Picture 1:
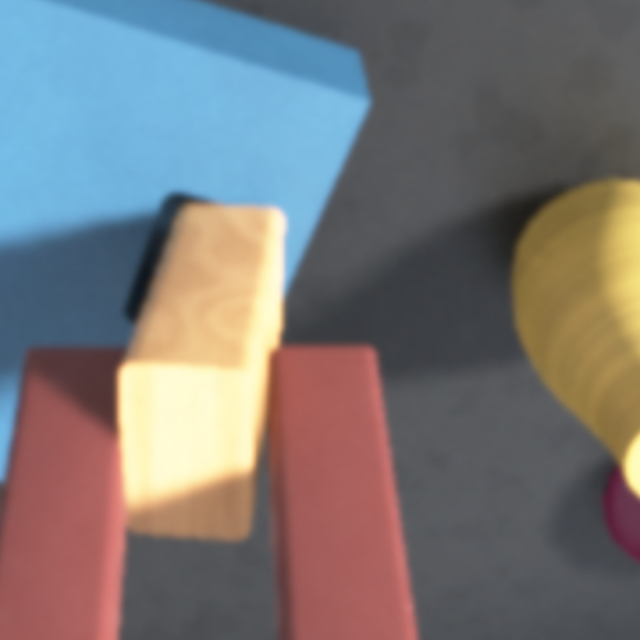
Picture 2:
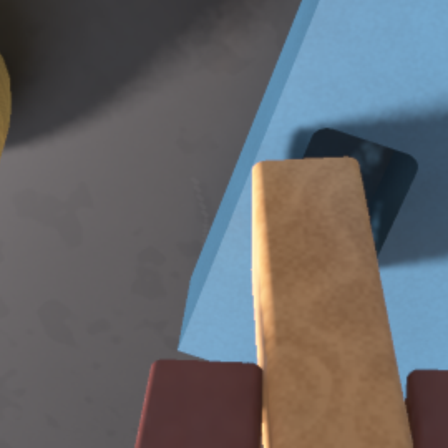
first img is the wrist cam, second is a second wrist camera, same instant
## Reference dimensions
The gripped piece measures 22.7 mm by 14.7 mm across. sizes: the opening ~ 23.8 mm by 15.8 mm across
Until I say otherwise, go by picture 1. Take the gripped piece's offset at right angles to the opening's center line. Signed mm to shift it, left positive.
5.1 mm

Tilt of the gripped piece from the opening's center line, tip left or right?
Right

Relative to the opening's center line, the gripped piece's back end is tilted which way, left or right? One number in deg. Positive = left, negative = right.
+7.1

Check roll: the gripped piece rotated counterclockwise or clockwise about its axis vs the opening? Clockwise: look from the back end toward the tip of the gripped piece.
Counterclockwise

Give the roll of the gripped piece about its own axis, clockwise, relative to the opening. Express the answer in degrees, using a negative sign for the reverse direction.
-18.6

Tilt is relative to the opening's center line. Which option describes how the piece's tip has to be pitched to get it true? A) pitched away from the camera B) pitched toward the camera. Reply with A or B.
B
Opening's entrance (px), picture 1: (193, 270)
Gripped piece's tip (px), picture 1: (229, 279)
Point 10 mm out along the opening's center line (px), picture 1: (194, 309)
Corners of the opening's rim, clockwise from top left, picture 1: (166, 187), (272, 217), (218, 345), (119, 319)
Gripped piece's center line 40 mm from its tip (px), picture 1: (194, 422)
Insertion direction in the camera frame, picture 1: [-0.02, -0.62, 0.78]
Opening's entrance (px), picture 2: (340, 208)
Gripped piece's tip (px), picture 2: (304, 219)
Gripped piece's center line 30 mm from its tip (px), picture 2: (328, 414)
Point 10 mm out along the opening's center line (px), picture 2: (340, 255)
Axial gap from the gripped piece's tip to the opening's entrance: 2.7 mm
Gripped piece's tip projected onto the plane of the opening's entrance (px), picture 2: (304, 207)
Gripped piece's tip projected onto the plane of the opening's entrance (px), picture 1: (228, 269)

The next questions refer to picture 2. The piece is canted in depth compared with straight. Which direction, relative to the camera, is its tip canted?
Toward the camera

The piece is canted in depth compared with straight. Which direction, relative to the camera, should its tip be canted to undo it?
Away from the camera

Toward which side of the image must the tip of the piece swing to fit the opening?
Right

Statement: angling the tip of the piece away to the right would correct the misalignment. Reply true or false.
true

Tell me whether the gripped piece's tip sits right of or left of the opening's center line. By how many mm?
Left, 5.1 mm

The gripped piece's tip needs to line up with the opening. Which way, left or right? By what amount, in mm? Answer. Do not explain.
Right, 5.1 mm
